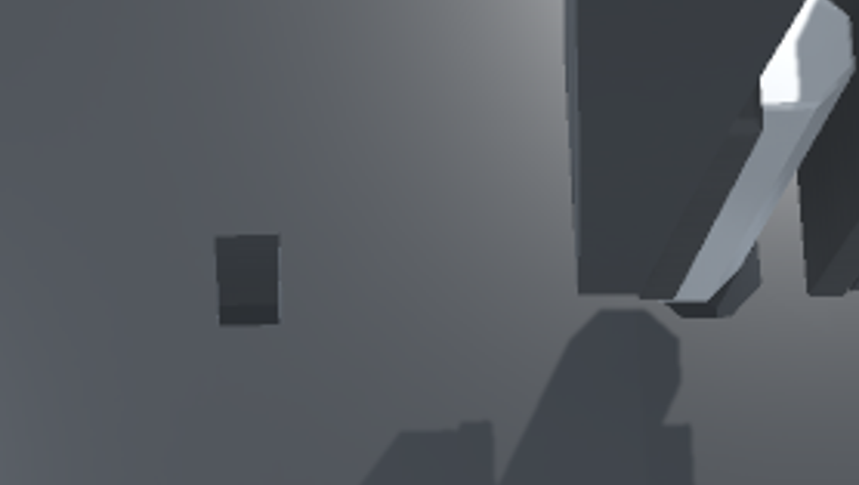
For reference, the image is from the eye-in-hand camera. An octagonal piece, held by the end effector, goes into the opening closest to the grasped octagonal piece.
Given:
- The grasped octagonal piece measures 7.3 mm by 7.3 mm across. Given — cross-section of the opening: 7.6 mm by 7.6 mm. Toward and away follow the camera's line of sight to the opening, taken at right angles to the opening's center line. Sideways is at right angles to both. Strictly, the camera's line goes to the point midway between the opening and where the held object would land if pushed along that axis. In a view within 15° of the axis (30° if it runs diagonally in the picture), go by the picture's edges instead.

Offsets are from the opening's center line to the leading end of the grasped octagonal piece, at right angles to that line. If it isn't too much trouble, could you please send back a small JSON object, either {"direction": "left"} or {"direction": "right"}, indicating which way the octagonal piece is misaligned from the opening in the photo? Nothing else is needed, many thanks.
{"direction": "left"}

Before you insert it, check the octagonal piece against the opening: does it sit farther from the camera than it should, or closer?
Closer

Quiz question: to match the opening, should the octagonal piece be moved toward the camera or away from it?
Away from it
